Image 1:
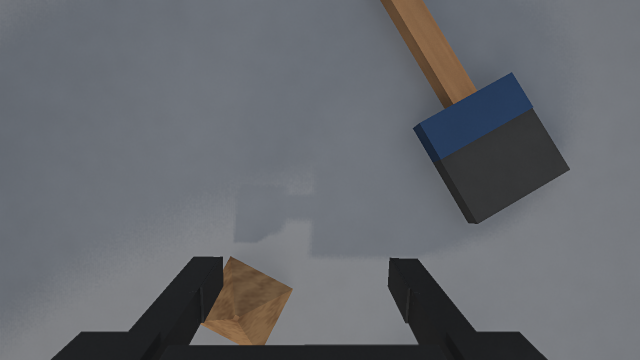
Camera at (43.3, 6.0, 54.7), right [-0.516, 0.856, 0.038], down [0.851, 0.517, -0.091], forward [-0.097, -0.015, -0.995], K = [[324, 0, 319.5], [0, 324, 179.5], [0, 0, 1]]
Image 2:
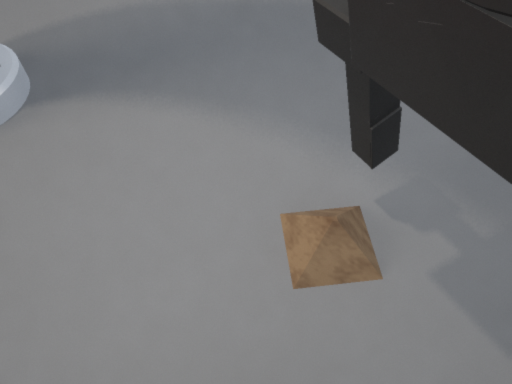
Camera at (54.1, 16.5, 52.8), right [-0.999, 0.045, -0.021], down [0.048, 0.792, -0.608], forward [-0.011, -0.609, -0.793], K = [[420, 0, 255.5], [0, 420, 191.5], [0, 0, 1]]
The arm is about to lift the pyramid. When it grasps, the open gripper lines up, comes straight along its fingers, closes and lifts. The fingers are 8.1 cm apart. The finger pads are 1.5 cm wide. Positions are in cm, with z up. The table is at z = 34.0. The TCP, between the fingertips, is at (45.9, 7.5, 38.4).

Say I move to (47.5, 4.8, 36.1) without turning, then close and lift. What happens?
The fingers miss it, and close on air.
